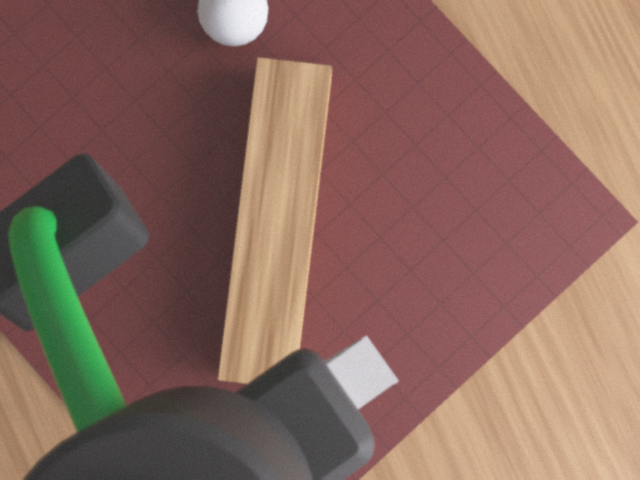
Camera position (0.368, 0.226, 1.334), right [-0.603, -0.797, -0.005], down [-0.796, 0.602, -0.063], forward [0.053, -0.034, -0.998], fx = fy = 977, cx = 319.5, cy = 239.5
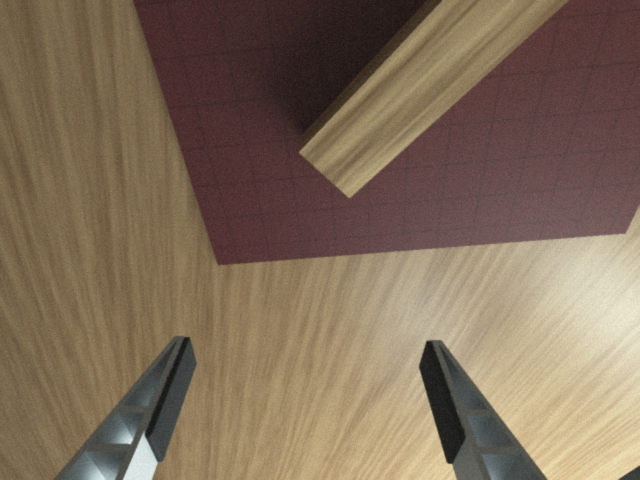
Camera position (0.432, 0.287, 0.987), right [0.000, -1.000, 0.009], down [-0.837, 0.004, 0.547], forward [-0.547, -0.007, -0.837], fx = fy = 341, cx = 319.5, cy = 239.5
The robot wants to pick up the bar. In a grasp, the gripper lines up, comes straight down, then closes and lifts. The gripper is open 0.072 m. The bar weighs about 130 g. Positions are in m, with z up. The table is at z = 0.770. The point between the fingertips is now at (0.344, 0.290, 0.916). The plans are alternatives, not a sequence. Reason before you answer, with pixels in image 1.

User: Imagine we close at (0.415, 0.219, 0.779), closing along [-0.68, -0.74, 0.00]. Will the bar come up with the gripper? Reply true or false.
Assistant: Open fingertips: (222, 222) and (347, 234)
Their height above the table: 0.009 m
Way in: clear.
The fingers overlap it by 0.022 m from their tips.
Width at the pads: 0.040 m
Once gripped, the pads press on it head-on.
Weight: about 130 g
Center of mass: (276, 223), 0.002 m horizontally from the middle of where it's gripped
The pads can hold that.
Answer: true

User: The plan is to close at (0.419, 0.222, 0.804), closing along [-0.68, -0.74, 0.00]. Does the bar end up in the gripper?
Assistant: Open fingertips: (208, 215) and (339, 227)
Their height above the table: 0.034 m
Way in: clear.
Between the pads: nothing. They close 0.004 m short of it.
Answer: No.
